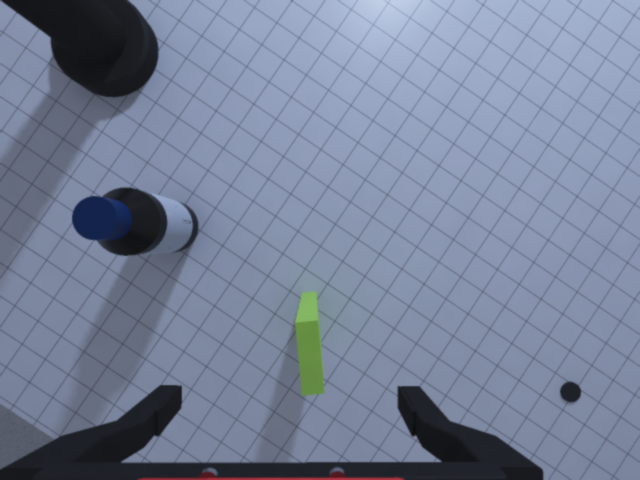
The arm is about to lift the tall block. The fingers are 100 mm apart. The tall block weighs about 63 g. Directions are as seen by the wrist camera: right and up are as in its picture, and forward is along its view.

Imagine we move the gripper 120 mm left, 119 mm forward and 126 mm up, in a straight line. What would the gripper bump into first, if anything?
The bottle

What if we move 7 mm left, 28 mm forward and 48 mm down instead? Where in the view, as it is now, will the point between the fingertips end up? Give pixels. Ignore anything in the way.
[282, 456]

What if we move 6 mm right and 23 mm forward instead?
[306, 374]
